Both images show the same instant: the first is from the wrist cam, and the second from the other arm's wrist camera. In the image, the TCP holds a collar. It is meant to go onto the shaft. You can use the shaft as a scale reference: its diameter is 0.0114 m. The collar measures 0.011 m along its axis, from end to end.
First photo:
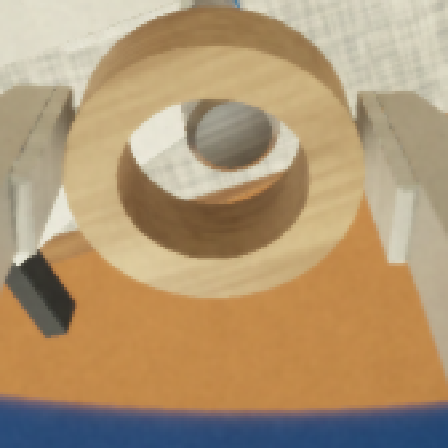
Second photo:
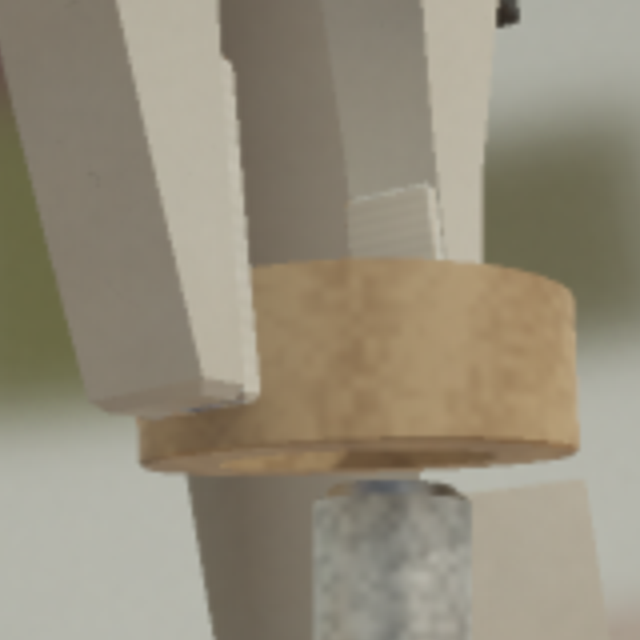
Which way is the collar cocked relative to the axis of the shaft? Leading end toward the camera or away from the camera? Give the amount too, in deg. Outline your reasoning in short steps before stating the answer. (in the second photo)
Leading end at x=359, y=461
10 mm back along its center line: x=354, y=323
If it were straight, that would be at x=359, y=326
The difference has a component of 4.0 px toward the camera
At about 3.88 px/mm, that's 4.0 / 3.88 = 1.0 mm
Its rear end leans asin(1.0 / 10) = 6° that way, so its leading end points away from the camera
Final answer: away, 6°
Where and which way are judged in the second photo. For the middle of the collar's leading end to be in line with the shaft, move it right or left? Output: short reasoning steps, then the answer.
Leading end at x=359, y=461, shaft at x=393, y=489
Gap along the axis ≈ 1.8 mm
Pushed straight on, it lands at x=359, y=485
Its miss has a component of 34.1 px left
Scale that way ≈ 13.99 px/mm
Offset = 34.1 / 13.99 = 2.4 mm
Final answer: right
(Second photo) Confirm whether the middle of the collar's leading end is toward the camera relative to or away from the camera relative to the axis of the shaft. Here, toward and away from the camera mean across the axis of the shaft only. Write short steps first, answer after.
The second photo: leading end at x=359, y=461, shaft at x=393, y=489
The first photo: leading end at x=214, y=132, shaft at x=234, y=135
Let g be the gap along the axis, d the offset away from the second photo's camera, and s the offset to the right in the second photo
s ≈ -2.4 mm
In the second photo it looks 2.0 mm out along the axis: 0.99 g - 0.15 d = 2.0
In the first photo it looks -2.1 mm across the axis (right is positive): 0.98 d + 0.19 s = -2.1
Solving: g = 1.8 mm, d = -1.7 mm
Final answer: toward
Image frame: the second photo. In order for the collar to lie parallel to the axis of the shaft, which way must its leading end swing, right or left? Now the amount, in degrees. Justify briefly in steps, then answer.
Leading end at x=359, y=461
10 mm back along its center line: x=354, y=323
If it were straight, that would be at x=359, y=326
The difference has a component of 5.0 px left
At about 13.92 px/mm, that's 5.0 / 13.92 = 0.4 mm
Its rear end leans asin(0.4 / 10) = 2° that way, so its leading end points right
Final answer: left, 2°
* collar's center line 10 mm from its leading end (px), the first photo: x=213, y=179
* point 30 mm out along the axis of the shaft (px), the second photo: x=392, y=112
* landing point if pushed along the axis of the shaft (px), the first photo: x=212, y=125
